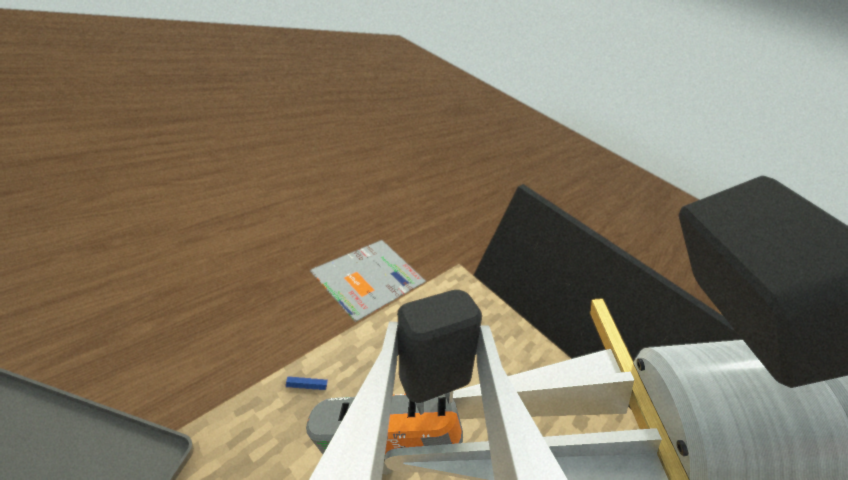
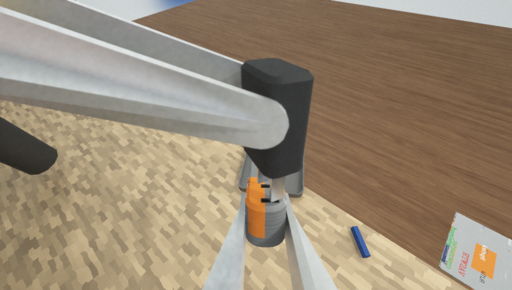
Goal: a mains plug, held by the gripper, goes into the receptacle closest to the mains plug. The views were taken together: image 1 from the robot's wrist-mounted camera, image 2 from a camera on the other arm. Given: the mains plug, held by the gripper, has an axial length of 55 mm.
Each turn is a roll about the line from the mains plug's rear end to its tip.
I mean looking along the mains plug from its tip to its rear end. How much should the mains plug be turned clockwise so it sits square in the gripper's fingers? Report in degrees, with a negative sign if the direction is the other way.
-24.5
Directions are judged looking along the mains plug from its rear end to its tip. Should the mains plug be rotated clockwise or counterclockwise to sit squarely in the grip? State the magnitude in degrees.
clockwise, 24.5°
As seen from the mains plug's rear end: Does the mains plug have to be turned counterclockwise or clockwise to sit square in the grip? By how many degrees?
clockwise, 24.5°
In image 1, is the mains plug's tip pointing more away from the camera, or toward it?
away
